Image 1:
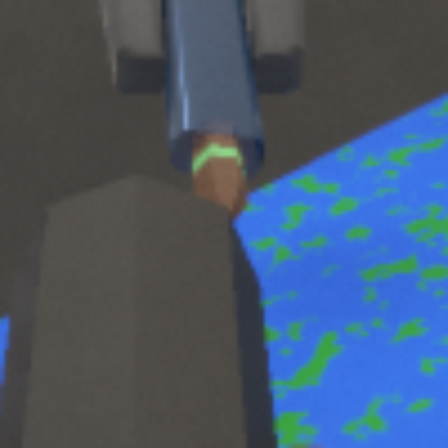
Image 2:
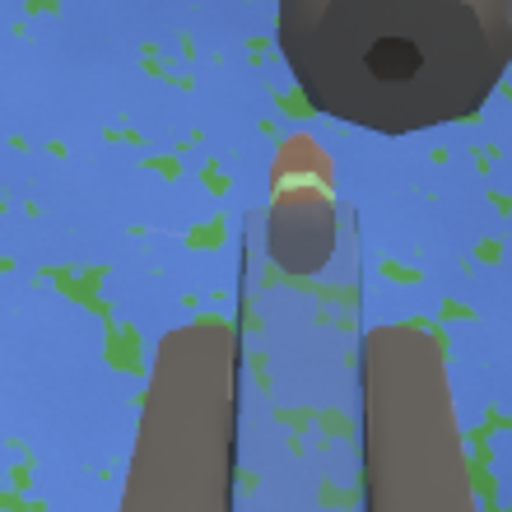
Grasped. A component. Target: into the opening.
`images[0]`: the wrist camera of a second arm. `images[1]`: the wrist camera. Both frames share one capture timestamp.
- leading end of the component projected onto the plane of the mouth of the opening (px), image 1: (228, 278)
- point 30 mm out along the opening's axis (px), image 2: (395, 307)

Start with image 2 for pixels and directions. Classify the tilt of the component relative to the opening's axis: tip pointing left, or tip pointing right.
left

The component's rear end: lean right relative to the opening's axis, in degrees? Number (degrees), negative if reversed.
1.6
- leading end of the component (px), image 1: (224, 218)
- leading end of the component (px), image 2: (302, 142)
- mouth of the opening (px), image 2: (393, 59)
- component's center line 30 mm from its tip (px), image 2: (299, 396)
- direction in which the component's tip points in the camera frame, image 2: [0.00, -0.61, 0.79]
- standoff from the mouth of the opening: 10.8 mm
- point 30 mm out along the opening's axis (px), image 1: (142, 121)
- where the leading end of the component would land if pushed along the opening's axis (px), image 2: (306, 62)
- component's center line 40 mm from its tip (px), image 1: (202, 18)

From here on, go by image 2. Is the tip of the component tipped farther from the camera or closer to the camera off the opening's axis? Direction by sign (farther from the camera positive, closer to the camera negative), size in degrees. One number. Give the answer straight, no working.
4.7

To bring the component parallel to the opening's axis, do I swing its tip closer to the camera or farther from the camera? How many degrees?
closer, 4.7°
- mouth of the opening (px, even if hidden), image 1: (141, 272)
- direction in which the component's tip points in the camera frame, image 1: [0.02, 0.63, -0.78]

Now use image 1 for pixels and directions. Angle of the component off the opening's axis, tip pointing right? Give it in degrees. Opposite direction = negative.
1.3

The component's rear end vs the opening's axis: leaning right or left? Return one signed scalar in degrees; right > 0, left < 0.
-1.3

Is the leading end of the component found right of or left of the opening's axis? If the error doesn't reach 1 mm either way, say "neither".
right

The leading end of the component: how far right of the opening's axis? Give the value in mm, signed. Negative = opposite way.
7.7
